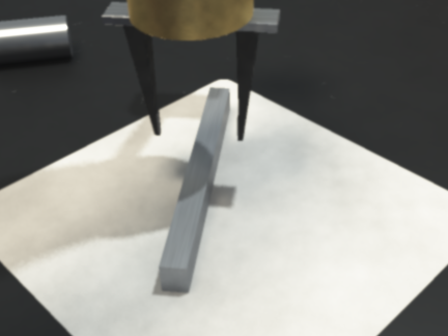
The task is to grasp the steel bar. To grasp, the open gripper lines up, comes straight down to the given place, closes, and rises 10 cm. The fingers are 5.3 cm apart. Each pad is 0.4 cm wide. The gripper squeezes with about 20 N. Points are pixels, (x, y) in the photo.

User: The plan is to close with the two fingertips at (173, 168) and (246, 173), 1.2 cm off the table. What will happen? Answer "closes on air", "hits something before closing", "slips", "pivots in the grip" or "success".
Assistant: success
